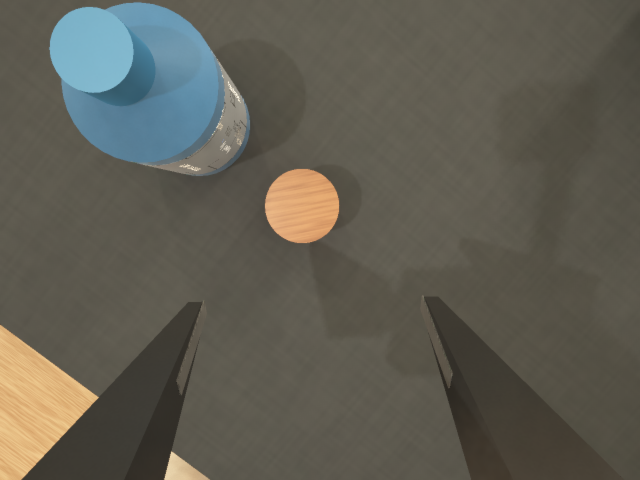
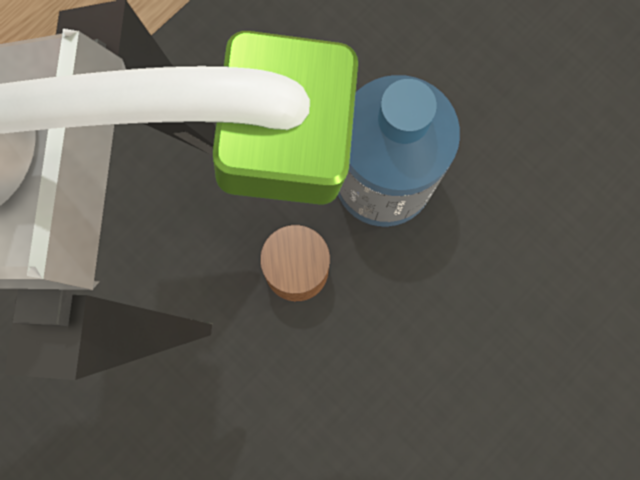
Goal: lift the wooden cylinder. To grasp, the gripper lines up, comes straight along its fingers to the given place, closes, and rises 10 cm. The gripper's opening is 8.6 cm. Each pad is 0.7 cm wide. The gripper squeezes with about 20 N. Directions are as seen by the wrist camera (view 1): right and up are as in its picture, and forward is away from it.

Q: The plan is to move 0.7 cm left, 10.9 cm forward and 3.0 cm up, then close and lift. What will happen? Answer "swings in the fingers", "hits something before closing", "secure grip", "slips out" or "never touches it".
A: slips out
